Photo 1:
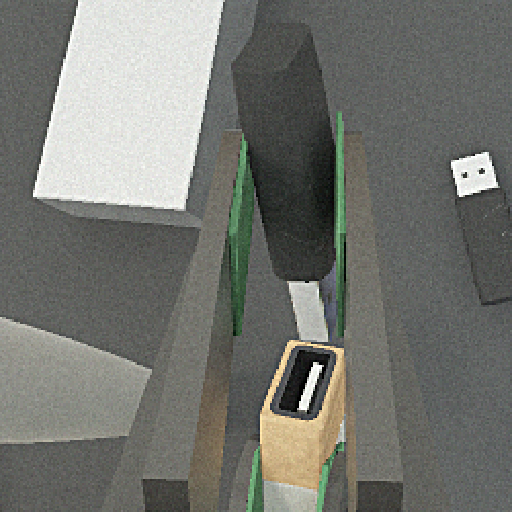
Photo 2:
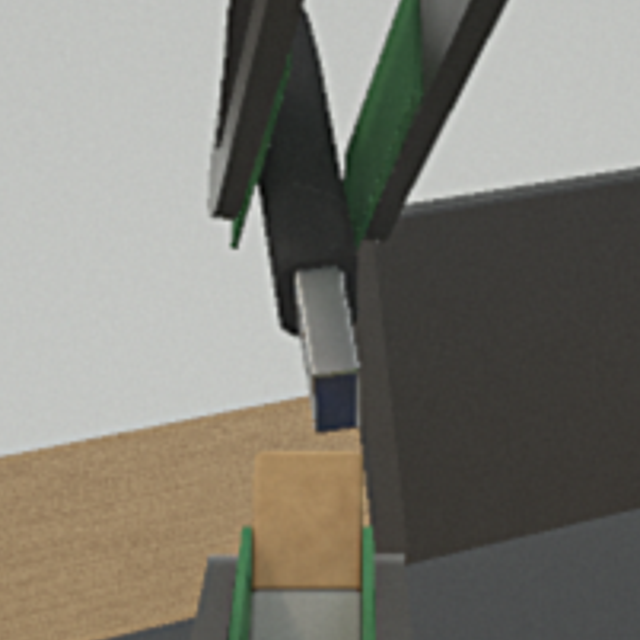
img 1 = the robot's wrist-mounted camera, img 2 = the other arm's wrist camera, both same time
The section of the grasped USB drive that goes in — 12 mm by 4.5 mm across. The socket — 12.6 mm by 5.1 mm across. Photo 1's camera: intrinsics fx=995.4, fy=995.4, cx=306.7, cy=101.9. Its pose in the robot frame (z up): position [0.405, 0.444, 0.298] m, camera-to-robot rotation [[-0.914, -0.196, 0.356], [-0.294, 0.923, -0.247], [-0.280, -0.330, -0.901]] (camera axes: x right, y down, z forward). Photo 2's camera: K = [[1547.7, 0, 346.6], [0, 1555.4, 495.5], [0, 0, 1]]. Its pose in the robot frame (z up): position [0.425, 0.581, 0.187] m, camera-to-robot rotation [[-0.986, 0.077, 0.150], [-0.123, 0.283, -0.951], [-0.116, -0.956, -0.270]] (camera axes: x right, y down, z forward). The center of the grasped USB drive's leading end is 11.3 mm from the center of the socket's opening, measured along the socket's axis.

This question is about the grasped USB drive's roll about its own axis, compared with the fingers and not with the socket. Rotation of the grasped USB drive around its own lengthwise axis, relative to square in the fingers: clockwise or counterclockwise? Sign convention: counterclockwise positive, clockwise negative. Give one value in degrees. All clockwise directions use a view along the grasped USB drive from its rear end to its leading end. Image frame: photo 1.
-14
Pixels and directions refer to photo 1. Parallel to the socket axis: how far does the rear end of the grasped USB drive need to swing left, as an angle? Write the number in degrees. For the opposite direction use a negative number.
-9
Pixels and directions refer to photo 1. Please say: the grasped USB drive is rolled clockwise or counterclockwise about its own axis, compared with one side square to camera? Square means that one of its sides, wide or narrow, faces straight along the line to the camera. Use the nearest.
clockwise
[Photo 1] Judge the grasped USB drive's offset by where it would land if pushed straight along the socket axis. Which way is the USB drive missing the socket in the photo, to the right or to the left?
It's missing it to the right.
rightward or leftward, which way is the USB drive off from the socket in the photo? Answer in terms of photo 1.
rightward
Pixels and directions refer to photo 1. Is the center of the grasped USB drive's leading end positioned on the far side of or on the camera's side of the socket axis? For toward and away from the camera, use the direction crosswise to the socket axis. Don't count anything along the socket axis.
far side
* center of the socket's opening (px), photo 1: x=304, y=381
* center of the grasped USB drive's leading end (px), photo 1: x=324, y=313
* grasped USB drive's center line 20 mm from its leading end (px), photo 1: x=302, y=202
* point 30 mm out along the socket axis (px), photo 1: x=303, y=218
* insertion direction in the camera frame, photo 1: [0.00, 0.87, 0.49]
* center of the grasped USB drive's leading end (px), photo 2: x=336, y=404
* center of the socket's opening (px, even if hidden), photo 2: x=310, y=494
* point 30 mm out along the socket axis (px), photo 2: x=313, y=229
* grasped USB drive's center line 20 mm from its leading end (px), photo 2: x=307, y=233
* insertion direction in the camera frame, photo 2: [0.00, 0.89, -0.46]
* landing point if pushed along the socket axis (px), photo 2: x=336, y=508
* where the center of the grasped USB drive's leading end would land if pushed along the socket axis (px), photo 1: x=324, y=370
